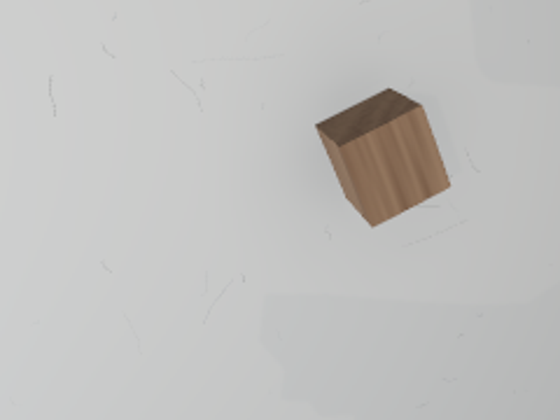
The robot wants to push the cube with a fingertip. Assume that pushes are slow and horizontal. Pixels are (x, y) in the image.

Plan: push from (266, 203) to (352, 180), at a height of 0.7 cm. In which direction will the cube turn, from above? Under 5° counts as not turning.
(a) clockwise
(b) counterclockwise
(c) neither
b
